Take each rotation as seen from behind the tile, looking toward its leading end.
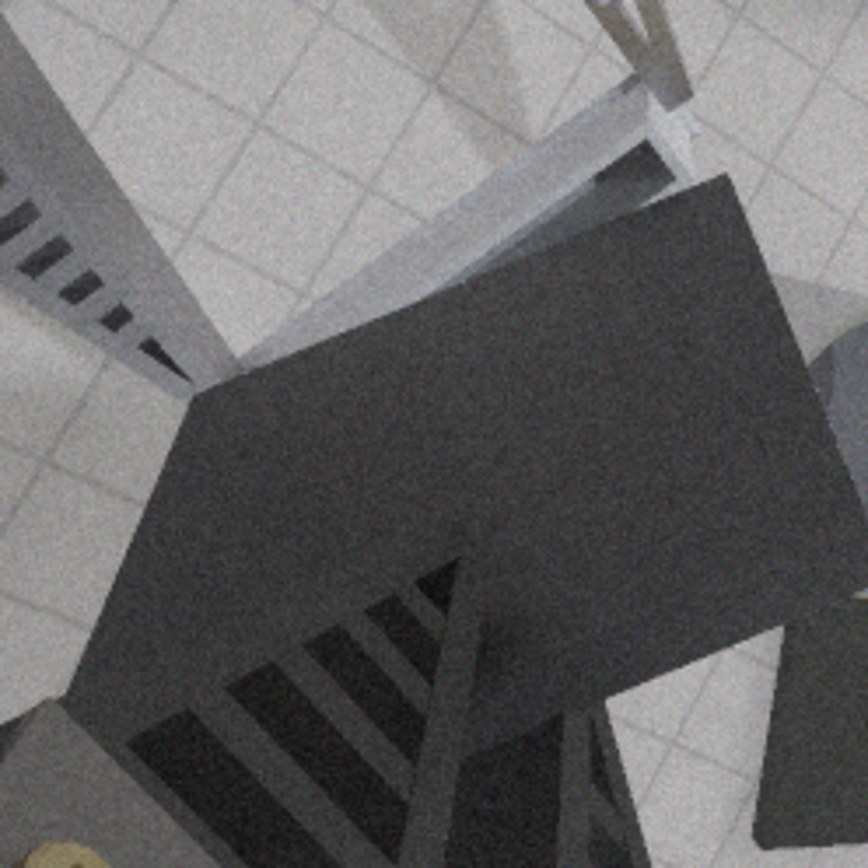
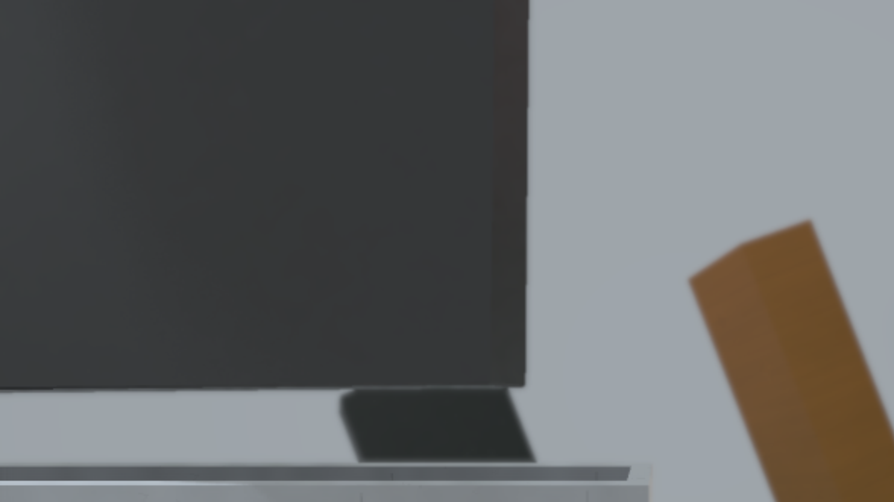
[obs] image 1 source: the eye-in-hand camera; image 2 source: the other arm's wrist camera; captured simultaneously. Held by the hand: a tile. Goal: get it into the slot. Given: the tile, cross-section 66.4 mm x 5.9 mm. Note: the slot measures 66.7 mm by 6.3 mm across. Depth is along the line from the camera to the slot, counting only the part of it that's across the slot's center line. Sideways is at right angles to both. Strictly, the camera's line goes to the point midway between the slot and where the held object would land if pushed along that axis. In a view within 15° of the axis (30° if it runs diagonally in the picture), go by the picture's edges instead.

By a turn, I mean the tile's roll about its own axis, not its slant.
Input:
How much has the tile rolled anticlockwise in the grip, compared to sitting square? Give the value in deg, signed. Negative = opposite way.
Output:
-14

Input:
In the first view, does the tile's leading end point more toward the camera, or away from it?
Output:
Away
